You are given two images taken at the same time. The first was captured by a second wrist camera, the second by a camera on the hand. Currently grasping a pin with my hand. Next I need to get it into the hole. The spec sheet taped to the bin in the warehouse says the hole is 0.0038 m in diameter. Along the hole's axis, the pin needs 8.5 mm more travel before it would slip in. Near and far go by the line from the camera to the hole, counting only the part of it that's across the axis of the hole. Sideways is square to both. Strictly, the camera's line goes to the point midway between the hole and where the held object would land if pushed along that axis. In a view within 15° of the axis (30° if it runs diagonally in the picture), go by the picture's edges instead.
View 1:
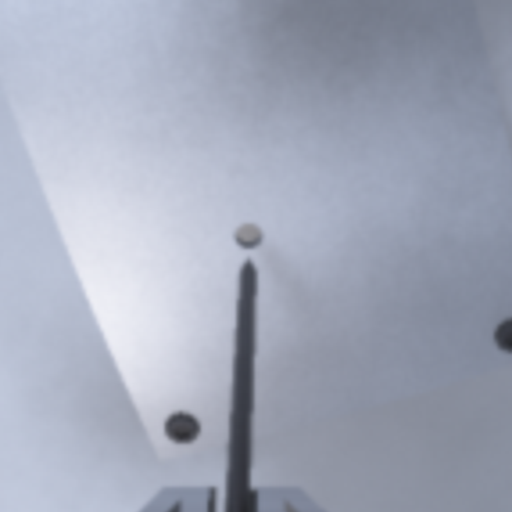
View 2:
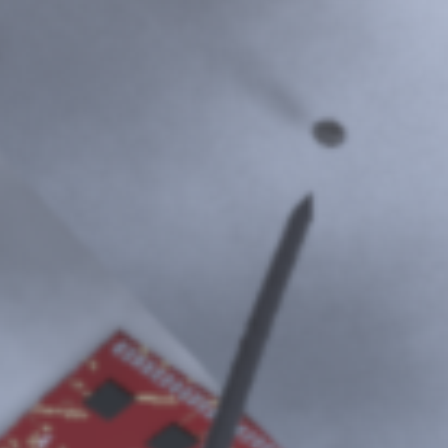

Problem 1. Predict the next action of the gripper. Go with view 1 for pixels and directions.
Swing the pin's rear end 2° to the right and 3° nearer to the camera, pivoting on its tip. Shift the pin 1.0 mm further from the camera. Then push it straight in.
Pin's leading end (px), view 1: (248, 258)
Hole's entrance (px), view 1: (248, 236)
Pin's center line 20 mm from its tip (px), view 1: (244, 351)
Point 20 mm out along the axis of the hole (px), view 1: (250, 311)
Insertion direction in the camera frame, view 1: [-0.01, -0.24, 0.97]
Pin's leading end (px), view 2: (310, 193)
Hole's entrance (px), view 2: (329, 133)
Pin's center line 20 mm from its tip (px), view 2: (257, 331)
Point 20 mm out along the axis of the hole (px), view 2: (275, 266)
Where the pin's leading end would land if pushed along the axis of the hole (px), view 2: (332, 140)
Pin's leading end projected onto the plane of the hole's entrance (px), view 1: (248, 229)
